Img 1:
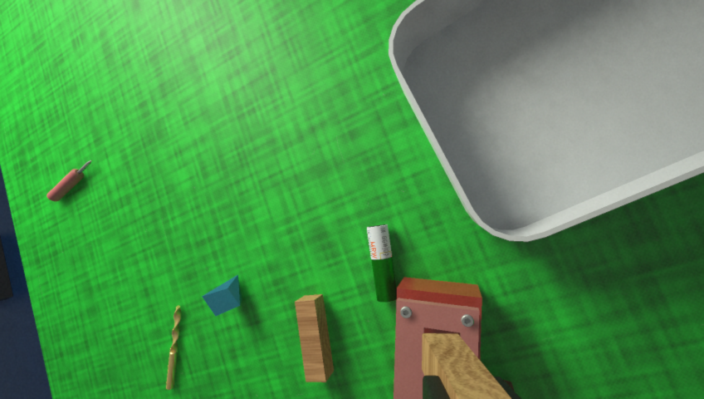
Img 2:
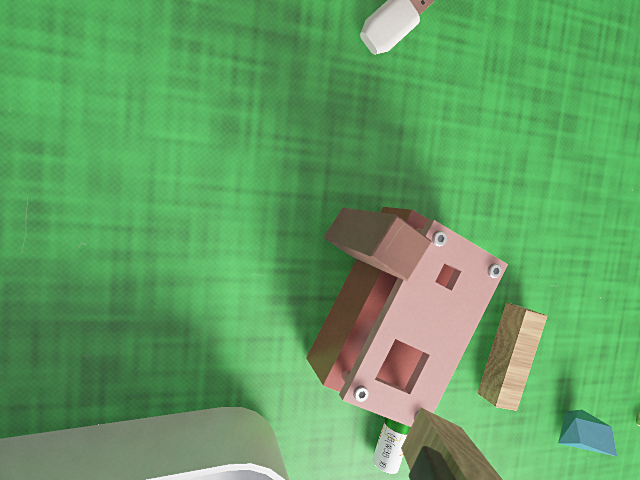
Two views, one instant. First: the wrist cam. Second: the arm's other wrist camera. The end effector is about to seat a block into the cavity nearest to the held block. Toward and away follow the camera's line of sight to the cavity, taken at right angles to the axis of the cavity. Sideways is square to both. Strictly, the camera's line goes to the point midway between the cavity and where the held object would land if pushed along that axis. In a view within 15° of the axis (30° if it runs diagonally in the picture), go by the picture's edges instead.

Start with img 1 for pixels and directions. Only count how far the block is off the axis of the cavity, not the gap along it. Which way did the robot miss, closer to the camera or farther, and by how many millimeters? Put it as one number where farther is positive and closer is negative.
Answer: -11.8 mm
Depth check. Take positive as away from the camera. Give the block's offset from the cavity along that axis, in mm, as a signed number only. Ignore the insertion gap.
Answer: -11.8
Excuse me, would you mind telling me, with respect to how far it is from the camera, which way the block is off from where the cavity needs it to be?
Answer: Too near the camera
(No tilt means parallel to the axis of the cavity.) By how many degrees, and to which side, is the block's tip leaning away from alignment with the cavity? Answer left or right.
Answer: 18 degrees, left
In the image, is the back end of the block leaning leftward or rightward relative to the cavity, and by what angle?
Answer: Rightward, 18°
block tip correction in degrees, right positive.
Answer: 18
